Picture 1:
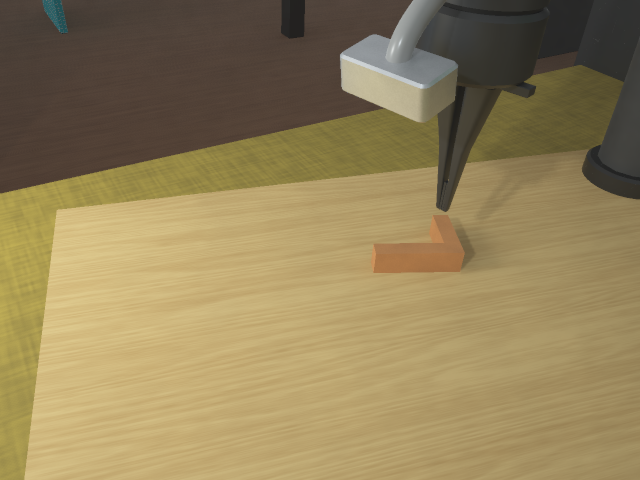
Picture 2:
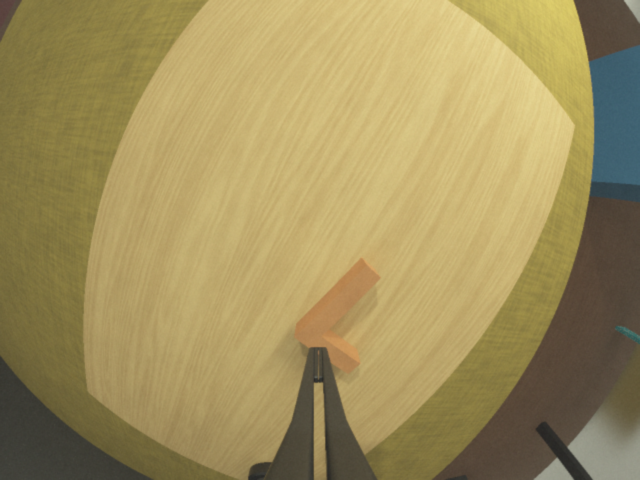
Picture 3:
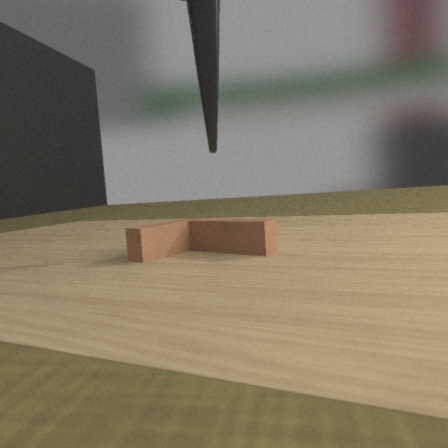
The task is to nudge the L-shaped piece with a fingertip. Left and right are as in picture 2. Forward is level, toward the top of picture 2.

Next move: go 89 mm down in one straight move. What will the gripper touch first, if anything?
The L-shaped piece
